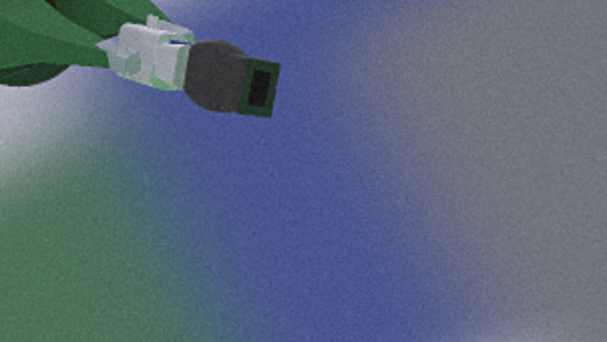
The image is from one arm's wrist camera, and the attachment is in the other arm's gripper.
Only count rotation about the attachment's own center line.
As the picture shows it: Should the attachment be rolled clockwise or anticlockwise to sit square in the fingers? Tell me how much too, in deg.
25.7 deg anticlockwise
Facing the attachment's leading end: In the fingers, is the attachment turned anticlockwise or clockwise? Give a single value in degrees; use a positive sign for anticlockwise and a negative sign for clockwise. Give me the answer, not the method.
-25.7
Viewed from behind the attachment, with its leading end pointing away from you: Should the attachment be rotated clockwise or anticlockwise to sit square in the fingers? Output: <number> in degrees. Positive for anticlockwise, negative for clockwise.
-25.7
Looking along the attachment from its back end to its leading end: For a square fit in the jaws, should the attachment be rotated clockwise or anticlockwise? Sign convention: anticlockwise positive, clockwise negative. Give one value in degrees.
-25.7
